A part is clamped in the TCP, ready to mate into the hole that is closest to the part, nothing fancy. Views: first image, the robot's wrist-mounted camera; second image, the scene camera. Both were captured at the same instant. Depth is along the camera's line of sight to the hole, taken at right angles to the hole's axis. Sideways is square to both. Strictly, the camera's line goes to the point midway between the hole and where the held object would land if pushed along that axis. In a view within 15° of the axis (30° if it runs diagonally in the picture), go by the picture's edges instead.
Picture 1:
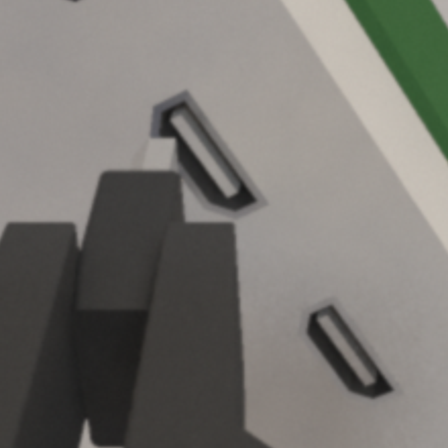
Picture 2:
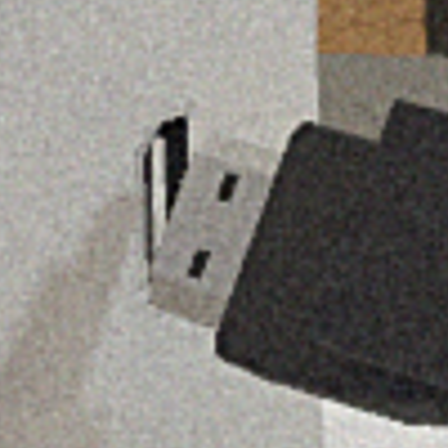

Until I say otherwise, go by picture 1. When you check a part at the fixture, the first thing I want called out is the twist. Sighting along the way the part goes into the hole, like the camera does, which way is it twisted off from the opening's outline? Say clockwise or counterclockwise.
clockwise

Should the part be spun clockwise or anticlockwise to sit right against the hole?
anticlockwise

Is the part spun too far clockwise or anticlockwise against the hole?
clockwise

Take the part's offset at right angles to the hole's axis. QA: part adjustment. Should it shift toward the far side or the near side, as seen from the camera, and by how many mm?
Near side, 2.2 mm

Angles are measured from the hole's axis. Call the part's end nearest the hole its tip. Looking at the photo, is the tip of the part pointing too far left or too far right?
It's pointing too far left.

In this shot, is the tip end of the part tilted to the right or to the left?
It's tilted to the left.

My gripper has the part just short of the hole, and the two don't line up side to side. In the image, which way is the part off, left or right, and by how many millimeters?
Left, 3.3 mm

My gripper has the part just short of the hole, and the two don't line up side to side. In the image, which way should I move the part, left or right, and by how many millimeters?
Right, 3.3 mm

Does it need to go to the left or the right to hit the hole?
right
